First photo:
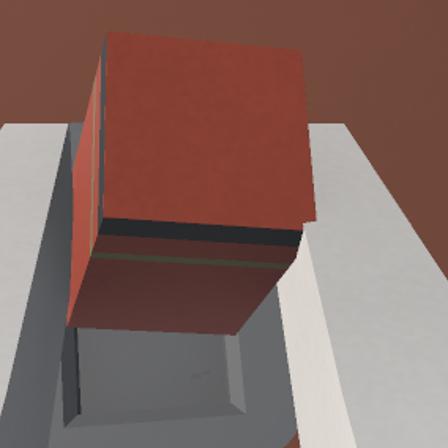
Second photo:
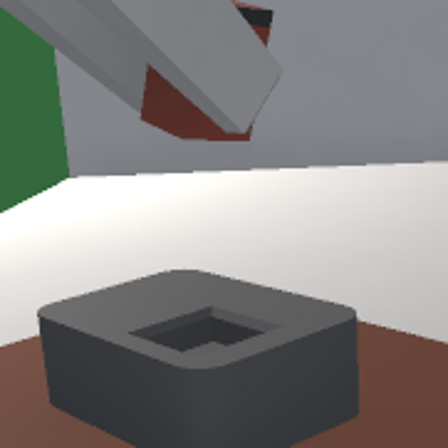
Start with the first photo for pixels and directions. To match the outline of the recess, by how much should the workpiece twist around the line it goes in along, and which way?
Anticlockwise, 4°.
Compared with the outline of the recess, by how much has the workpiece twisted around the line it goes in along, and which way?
Clockwise, 4°.
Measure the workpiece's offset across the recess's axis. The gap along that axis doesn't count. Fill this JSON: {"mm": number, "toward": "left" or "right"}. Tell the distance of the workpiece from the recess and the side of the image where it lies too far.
{"mm": 1.2, "toward": "right"}
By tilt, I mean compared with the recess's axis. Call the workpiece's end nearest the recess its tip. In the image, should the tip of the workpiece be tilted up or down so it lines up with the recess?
up
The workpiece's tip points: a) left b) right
a
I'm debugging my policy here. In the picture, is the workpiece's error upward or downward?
Upward
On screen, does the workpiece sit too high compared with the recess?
Yes
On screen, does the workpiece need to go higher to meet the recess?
No
